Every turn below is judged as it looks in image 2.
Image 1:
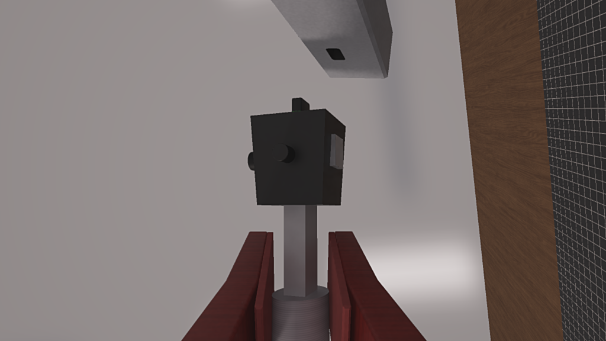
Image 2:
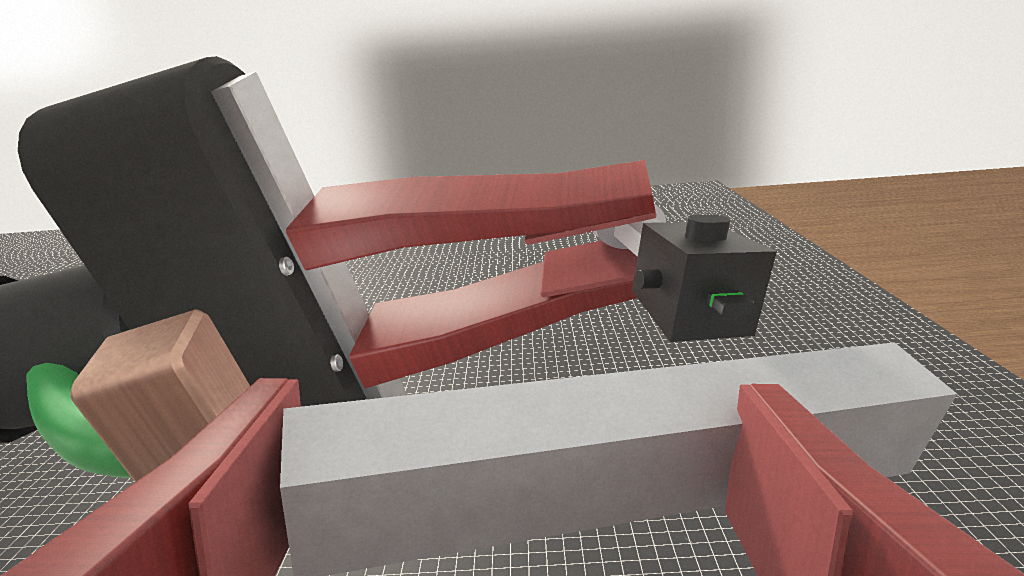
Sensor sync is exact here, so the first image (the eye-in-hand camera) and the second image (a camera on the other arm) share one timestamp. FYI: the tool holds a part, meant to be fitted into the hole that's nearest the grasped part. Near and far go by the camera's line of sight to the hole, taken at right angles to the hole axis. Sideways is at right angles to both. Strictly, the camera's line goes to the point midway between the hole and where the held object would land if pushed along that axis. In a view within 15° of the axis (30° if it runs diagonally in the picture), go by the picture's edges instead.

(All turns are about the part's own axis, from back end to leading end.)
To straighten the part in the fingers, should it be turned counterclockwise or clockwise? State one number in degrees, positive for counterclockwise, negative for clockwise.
21
